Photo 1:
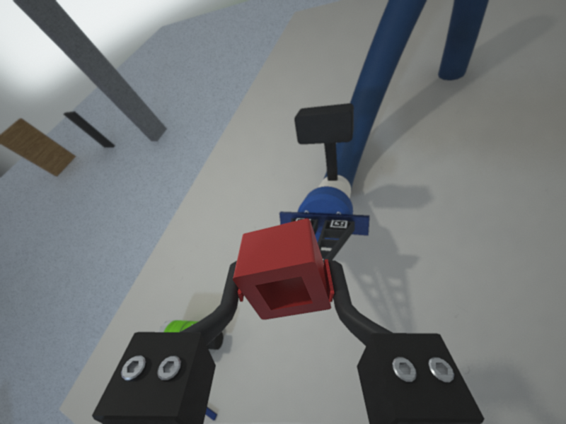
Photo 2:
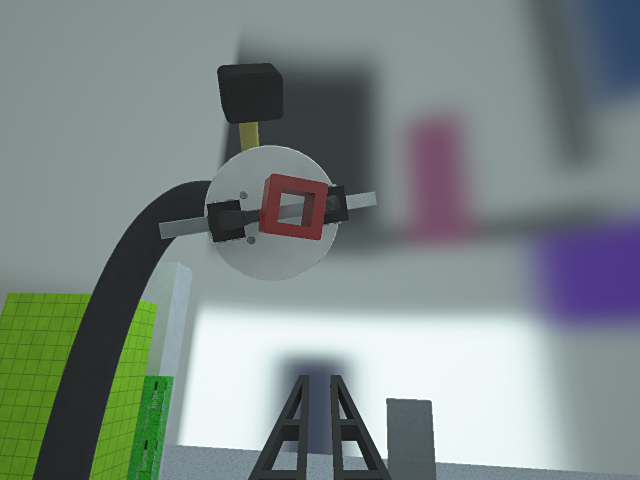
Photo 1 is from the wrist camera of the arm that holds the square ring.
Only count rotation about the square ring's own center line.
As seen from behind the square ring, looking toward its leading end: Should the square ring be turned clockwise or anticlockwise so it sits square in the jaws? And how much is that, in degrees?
17° clockwise
